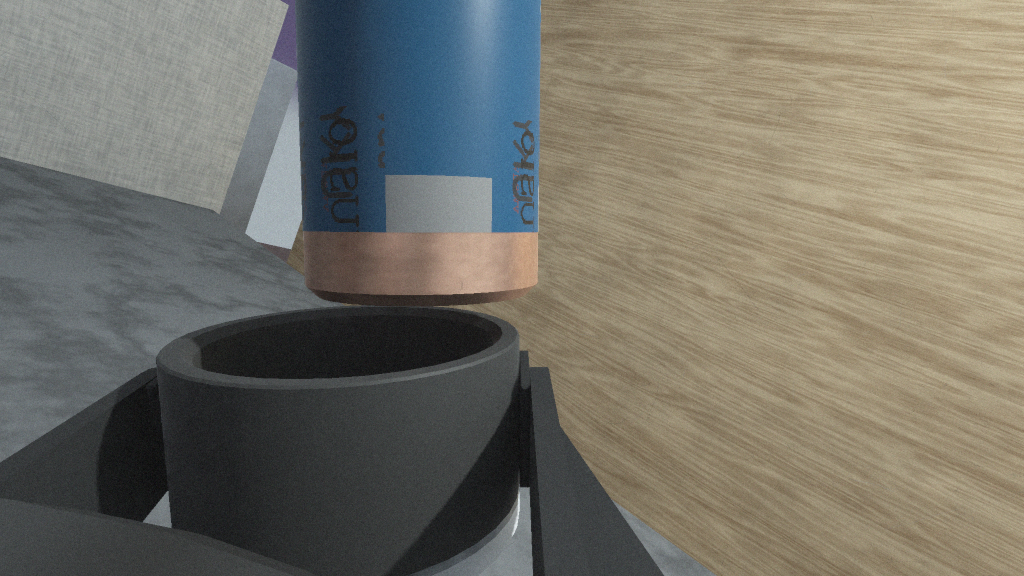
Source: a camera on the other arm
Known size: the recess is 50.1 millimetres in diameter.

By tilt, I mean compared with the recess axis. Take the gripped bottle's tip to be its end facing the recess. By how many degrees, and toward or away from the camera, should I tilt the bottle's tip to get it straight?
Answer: 2 degrees, away from the camera.

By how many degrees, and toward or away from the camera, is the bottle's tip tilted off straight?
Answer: 2 degrees, toward the camera.

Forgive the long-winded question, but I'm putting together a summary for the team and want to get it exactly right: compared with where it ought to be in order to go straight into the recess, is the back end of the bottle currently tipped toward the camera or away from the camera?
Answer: Away

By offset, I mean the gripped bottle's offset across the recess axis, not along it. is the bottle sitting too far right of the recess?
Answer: yes

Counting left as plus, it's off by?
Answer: -13 mm

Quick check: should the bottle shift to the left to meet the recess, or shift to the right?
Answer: It should shift to the left.

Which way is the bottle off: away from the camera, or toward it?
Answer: away

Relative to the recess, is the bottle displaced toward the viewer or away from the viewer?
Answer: Away from the viewer

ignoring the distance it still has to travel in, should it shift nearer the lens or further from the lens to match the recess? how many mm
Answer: nearer the lens, 2 mm
